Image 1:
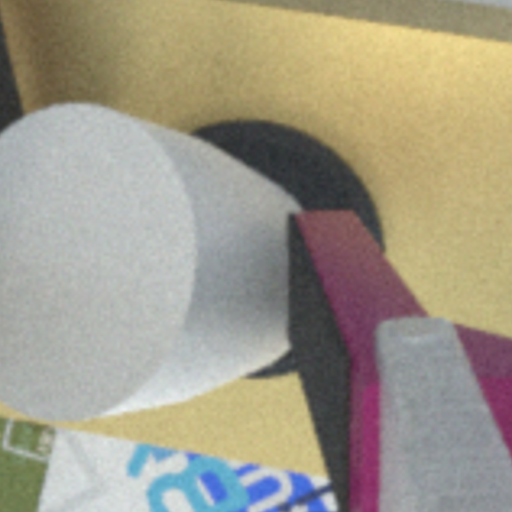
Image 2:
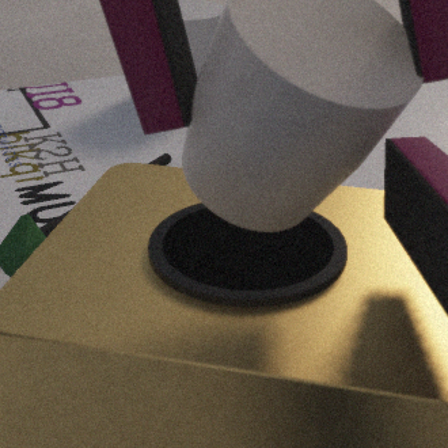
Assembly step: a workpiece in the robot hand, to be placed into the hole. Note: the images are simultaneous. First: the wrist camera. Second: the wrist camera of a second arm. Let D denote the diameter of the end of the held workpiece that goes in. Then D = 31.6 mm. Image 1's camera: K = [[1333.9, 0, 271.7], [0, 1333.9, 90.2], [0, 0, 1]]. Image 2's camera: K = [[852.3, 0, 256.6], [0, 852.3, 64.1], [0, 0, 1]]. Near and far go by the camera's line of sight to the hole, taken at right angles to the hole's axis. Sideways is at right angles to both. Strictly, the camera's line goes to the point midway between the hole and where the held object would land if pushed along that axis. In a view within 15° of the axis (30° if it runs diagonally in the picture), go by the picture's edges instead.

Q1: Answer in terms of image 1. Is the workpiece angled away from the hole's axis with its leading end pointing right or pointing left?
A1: right
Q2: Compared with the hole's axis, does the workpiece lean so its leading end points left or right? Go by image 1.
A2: right
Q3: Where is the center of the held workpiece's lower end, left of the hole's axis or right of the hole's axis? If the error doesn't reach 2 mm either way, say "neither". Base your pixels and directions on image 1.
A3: neither
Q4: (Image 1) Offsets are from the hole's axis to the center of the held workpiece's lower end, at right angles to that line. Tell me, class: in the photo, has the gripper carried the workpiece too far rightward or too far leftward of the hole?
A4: It has carried it too far leftward.
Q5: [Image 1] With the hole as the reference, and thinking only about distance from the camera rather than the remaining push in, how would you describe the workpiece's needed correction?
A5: Further from the camera
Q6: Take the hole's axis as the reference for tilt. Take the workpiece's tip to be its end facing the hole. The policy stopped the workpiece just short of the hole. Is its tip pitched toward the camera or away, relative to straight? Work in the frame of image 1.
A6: Its tip is pitched away from the camera.
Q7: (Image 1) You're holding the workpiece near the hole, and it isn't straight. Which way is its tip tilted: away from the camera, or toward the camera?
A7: away
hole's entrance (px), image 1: [249, 252]
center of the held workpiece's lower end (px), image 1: [230, 272]
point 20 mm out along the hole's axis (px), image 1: [224, 300]
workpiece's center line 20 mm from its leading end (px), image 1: [141, 265]
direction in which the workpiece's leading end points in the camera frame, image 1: [0.49, 0.16, 0.86]
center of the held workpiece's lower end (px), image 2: [248, 174]
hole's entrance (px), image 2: [248, 242]
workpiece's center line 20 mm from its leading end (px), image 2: [291, 97]
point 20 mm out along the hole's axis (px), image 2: [250, 145]
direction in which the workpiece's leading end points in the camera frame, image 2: [-0.37, 0.72, 0.59]
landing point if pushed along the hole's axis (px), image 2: [247, 248]
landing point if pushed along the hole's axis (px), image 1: [249, 237]
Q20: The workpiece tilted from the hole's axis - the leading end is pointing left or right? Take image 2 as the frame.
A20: left
